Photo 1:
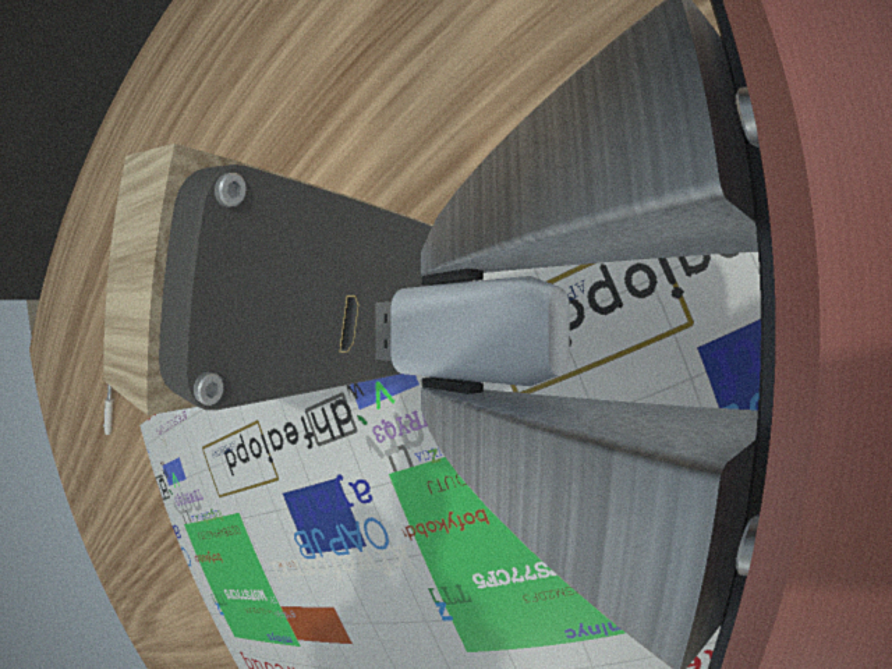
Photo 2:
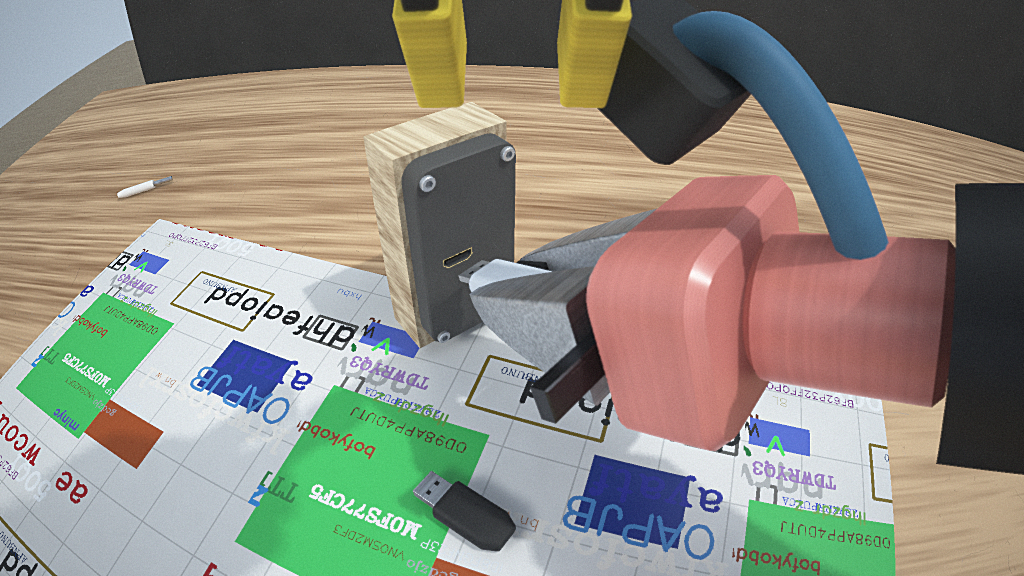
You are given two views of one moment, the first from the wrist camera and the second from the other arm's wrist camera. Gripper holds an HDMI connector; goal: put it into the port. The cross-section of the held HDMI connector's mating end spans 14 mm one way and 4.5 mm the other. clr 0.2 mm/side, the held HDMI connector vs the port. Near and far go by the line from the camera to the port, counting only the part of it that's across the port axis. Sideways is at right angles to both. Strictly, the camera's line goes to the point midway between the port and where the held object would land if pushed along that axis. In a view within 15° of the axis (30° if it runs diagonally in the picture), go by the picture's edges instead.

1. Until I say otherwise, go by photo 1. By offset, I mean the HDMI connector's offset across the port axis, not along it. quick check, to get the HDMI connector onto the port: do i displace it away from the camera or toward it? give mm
toward the camera, 0.8 mm
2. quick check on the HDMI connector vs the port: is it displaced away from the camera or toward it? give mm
away from the camera, 0.8 mm
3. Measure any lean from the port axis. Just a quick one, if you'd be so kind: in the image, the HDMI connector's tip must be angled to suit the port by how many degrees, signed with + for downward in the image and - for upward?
-8°
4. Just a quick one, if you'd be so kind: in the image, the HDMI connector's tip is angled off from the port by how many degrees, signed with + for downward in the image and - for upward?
+8°
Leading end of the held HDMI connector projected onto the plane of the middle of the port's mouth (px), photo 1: (351, 323)
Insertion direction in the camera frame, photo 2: [-0.61, -0.54, 0.58]
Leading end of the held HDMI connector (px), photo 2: (471, 272)
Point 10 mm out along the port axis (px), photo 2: (470, 270)
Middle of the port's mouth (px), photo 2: (457, 258)
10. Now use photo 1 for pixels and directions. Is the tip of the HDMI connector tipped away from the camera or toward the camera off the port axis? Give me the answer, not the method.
Away
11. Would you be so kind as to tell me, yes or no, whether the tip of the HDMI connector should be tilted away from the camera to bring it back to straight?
No
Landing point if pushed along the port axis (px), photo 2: (458, 260)
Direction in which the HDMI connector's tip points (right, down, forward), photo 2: [-0.72, -0.20, 0.66]
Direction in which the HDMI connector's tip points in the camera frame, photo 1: [-0.72, 0.00, 0.70]
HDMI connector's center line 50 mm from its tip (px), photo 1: (557, 331)
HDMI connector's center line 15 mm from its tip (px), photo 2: (496, 278)
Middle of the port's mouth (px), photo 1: (349, 324)
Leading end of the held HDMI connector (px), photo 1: (382, 331)
